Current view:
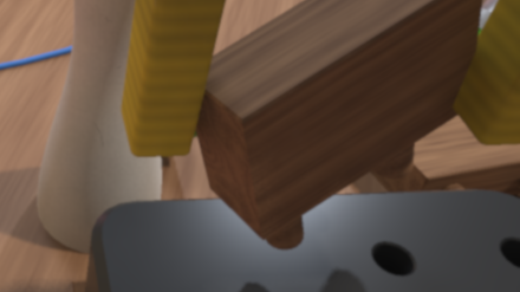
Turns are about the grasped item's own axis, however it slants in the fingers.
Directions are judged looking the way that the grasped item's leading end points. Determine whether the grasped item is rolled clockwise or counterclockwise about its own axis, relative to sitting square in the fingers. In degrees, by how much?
Counterclockwise, 23°
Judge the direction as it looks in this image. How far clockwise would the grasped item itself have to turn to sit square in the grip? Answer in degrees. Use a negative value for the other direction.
+23
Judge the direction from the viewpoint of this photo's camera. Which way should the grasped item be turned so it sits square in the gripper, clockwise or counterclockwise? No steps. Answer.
Clockwise
